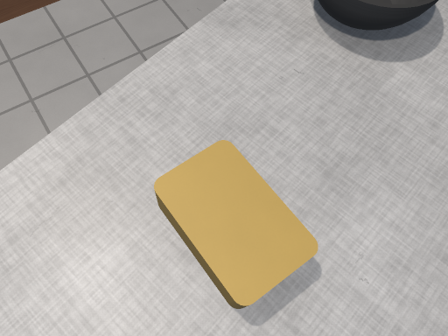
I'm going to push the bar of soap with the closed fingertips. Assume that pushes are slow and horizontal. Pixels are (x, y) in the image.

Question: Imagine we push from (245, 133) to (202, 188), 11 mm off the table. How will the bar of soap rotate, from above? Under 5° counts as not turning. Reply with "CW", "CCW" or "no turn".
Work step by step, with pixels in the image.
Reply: In the image, it goes mostly down.
The center of mass is at (230, 221).
The push's line passes left of the center of mass.
Pushing down, left of the center of mass, turns it counterclockwise.
Answer: CCW
